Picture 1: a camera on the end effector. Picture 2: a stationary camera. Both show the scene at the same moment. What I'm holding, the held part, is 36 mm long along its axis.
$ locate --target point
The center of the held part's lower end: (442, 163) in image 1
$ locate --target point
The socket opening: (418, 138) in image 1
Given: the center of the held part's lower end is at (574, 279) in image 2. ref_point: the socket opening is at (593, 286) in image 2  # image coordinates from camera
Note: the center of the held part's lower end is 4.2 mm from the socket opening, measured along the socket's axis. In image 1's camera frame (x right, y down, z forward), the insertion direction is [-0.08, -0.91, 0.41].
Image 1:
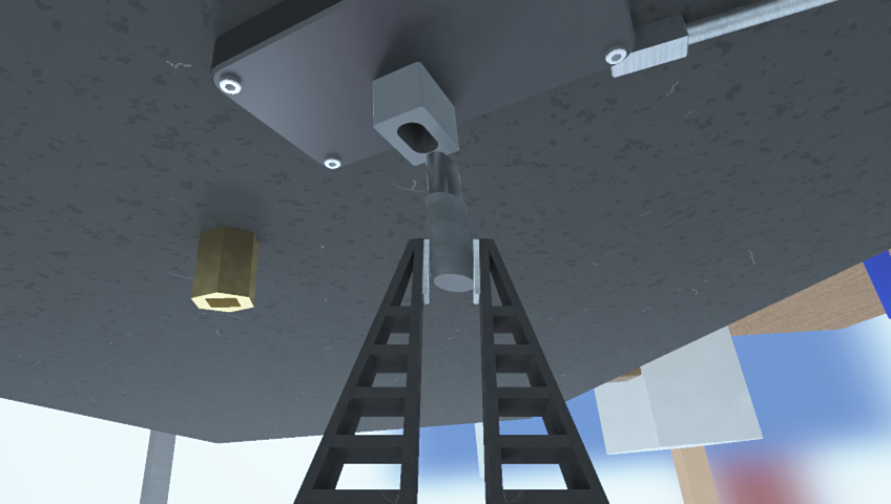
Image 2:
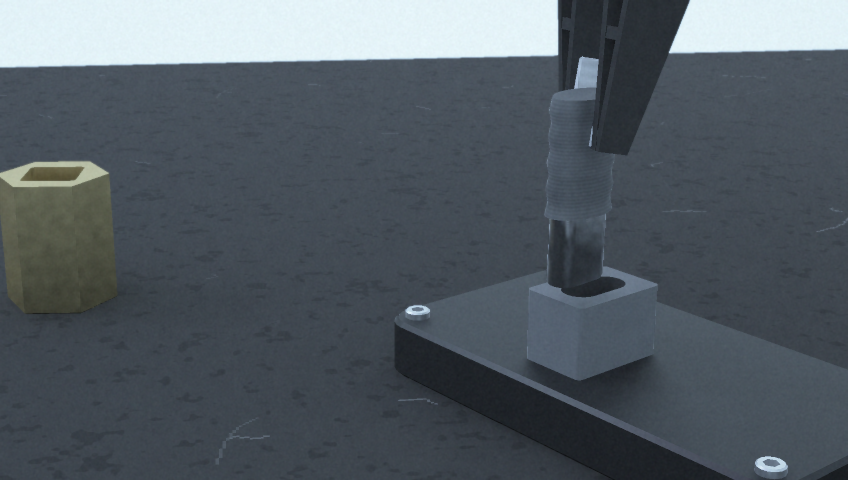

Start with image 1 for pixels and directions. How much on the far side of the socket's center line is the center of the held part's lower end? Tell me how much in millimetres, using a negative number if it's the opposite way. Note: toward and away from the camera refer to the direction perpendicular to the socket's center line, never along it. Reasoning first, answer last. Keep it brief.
Image 1: tip at (442, 163), socket at (418, 138)
Image 2: tip at (574, 279), socket at (593, 286)
Let g be the gap along the axis, d the offset away from image 1's camera, and s the offset to the right in image 1
s ≈ 6.1 mm
In image 1 it looks 7.1 mm out along the axis: 0.8 g + 0.59 d - 0.02 s = 7.1
In image 2 it looks -3.7 mm across the axis (right is positive): -0.93 d + 0.38 s = -3.7
Solving: g = 4.3 mm, d = 6.5 mm
Answer: +6.5
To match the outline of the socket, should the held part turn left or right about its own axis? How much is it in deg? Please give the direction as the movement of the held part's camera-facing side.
Right, 4°
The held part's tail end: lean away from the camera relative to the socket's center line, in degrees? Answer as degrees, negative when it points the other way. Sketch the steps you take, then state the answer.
Tip at (442, 163)
30 mm back along its center line: (452, 261)
If it were straight, that would be at (451, 262)
The difference has a component of 0.5 px toward the camera
At about 1.51 px/mm, that's 0.5 / 1.51 = 0.3 mm
Its tail end leans asin(0.3 / 30) = 1° that way, so its tip points away from the camera
Answer: -1
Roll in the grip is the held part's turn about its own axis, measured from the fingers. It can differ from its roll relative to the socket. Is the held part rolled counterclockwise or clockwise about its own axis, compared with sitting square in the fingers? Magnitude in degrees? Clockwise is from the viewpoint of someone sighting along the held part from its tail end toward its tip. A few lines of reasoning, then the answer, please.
Across its tip, its midline runs from (433, 166) to (451, 159)
Square in the fingers, that would run from (432, 163) to (452, 162)
So it's rolled about 29° counterclockwise
Answer: Counterclockwise, 29°
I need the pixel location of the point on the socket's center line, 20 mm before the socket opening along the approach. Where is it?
(422, 203)
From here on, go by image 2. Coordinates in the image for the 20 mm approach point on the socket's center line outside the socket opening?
(598, 188)
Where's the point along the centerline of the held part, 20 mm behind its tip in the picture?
(580, 177)
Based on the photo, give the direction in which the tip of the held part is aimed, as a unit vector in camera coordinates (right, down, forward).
[-0.02, 0.95, 0.31]
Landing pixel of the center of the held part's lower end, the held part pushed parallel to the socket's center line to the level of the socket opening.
(573, 299)
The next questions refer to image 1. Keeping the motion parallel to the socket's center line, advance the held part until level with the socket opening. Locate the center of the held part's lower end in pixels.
(441, 150)
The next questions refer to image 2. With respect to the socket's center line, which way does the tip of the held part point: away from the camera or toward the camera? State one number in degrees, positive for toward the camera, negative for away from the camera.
0
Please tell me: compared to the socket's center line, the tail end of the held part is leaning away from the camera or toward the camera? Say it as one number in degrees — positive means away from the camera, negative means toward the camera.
0
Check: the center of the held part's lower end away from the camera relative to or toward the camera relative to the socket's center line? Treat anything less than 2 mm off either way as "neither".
Toward
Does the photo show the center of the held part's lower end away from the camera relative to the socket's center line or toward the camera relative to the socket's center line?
Toward
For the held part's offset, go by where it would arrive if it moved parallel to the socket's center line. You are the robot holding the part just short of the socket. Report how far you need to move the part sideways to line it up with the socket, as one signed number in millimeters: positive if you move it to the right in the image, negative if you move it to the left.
+3.7 mm
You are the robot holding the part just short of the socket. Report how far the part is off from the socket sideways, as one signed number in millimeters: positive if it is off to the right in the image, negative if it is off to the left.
-3.7 mm
